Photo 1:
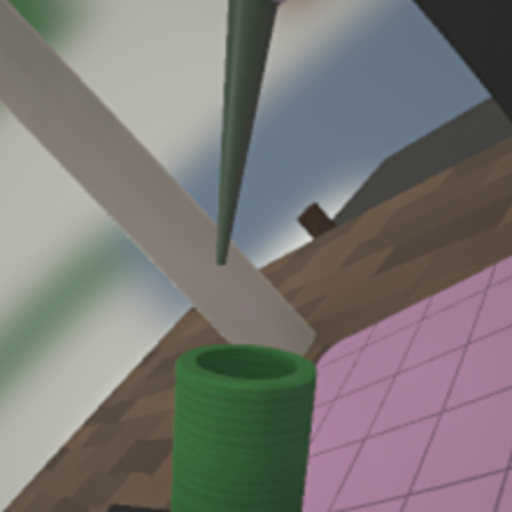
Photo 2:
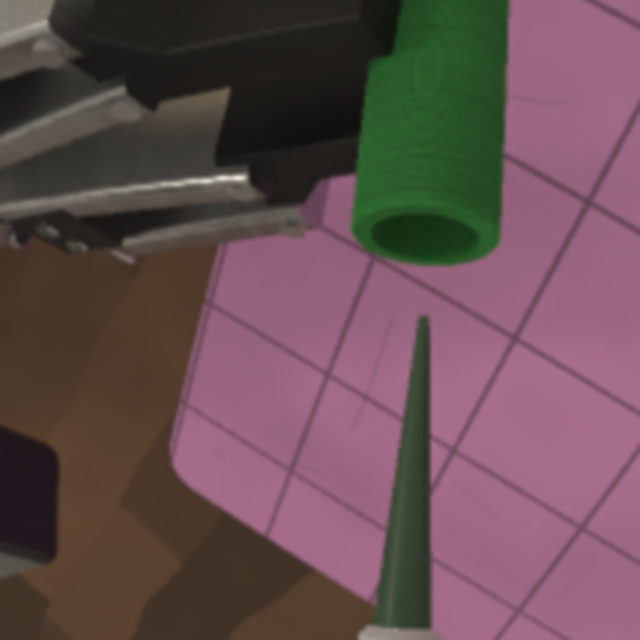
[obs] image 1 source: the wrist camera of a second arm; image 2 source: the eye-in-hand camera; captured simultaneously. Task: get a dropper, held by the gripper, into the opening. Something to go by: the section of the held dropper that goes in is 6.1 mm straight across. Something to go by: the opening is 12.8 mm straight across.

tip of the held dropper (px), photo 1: (220, 264)
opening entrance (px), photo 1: (247, 362)
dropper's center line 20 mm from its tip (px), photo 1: (240, 102)
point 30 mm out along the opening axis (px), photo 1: (264, 114)
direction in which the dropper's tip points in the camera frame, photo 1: [-0.12, 0.96, 0.27]
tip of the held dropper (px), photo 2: (424, 316)
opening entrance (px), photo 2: (425, 238)
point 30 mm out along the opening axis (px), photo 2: (404, 495)
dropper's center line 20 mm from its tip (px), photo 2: (410, 504)
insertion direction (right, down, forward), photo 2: [0.08, -0.97, 0.21]
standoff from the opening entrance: 11.5 mm
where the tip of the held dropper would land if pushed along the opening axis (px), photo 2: (431, 219)
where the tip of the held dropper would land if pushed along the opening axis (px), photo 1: (215, 353)
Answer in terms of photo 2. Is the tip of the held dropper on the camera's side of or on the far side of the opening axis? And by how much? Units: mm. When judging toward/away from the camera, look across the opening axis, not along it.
4.9 mm to the camera's side
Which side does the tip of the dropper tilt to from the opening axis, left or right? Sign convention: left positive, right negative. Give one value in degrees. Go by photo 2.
0
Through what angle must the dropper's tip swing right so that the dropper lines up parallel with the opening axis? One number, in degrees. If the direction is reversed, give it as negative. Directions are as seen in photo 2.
0
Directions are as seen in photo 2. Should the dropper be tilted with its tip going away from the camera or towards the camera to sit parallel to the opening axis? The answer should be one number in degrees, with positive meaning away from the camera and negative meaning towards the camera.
+3
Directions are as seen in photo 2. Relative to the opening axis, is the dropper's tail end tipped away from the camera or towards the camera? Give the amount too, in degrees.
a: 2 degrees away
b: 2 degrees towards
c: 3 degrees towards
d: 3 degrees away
d
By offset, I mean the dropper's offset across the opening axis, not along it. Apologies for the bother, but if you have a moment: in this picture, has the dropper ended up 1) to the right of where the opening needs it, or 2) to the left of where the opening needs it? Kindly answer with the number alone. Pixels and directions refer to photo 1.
2
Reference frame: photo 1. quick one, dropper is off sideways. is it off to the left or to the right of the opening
to the left
